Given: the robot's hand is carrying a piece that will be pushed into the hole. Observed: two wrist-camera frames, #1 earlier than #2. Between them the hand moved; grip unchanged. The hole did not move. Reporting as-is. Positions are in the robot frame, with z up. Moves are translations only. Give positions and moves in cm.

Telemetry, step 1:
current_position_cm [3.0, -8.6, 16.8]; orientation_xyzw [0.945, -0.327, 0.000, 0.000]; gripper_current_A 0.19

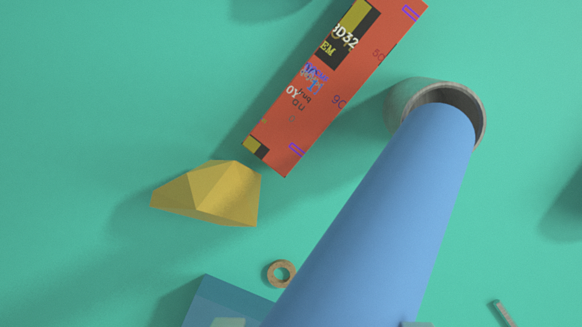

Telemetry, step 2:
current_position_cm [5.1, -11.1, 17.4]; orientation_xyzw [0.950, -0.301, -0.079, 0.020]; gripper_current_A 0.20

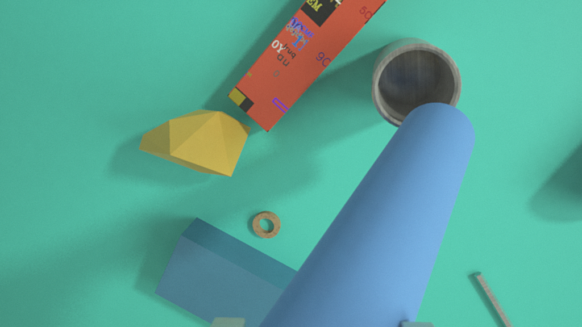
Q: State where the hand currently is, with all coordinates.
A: [5.1, -11.1, 17.4]

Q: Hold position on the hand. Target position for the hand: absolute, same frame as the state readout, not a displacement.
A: [5.1, -11.1, 17.4]
